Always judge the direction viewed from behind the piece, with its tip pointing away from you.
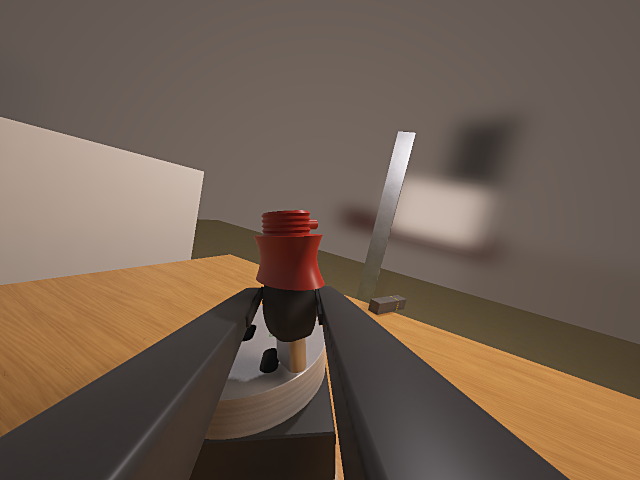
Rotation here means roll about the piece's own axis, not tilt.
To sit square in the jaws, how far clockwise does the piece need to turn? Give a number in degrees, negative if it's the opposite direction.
30
